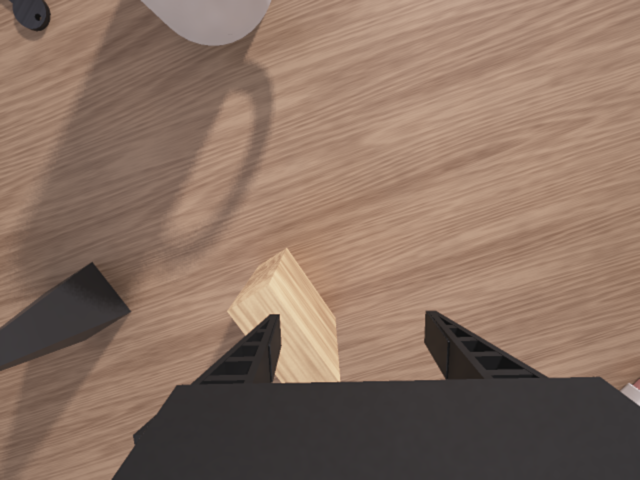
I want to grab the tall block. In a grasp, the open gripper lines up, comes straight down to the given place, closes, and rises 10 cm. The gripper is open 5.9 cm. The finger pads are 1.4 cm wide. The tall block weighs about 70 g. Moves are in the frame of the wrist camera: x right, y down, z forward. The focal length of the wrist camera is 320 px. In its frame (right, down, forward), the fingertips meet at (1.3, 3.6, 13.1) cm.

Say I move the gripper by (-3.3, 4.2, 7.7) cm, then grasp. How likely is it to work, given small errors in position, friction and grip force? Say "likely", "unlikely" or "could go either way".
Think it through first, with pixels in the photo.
Open fingertips: (244, 360) and (334, 358)
Their height above the table: 3.1 cm
Way in: clear.
The fingers overlap it by 4.4 cm from their tips.
They meet a corner or a slope.
That's too steep for friction to hold.
Answer: unlikely

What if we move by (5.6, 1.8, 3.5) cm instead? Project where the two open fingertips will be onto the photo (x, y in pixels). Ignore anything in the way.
(396, 344) and (510, 342)

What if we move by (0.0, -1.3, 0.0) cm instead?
(280, 297) and (424, 294)
